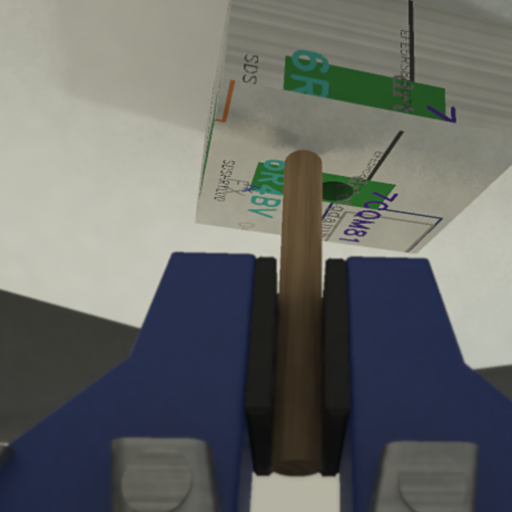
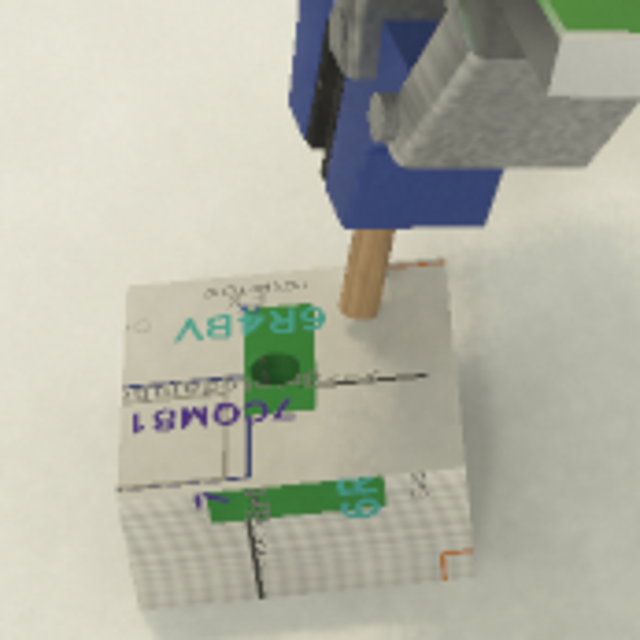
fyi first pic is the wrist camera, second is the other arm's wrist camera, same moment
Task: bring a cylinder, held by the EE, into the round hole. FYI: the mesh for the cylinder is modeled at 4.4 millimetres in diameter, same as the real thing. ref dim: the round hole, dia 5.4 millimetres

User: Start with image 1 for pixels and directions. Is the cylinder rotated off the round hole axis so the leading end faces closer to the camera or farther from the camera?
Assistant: farther
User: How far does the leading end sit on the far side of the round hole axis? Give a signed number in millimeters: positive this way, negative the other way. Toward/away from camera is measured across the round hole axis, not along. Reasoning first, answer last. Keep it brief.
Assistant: Image 1: leading end at (303, 163), round hole at (333, 191)
Image 2: leading end at (358, 308), round hole at (274, 369)
Let g be the gap along the axis, d the offset away from image 1's camera, and s the offset to the right in image 1
s ≈ -3.9 mm
In image 1 it looks -3.1 mm out along the axis: 0.88 g + 0.47 d + 0.01 s = -3.1
In image 2 it looks 9.9 mm across the axis (right is positive): -0.99 d + 0.15 s = 9.9
Solving: g = 2.2 mm, d = -10.6 mm
Answer: -10.6
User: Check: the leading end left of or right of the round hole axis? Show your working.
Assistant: Leading end at (303, 163), round hole at (333, 191)
Gap along the axis ≈ 2.2 mm
Pushed straight in, it lands at (304, 147)
Its miss has a component of 30.8 px left
Scale that way ≈ 7.99 px/mm
Offset = 30.8 / 7.99 = 3.9 mm
Answer: left
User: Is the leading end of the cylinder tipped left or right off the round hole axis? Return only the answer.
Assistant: left
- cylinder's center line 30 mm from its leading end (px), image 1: (297, 404)
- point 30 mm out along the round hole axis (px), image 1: (326, 420)
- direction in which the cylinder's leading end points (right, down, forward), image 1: [-0.01, -0.81, 0.58]
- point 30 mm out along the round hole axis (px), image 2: (240, 138)
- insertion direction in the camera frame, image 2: [0.03, 0.75, 0.66]
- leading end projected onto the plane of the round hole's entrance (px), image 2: (360, 324)
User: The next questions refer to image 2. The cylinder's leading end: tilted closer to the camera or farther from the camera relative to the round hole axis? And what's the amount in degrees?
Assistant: closer, 1°
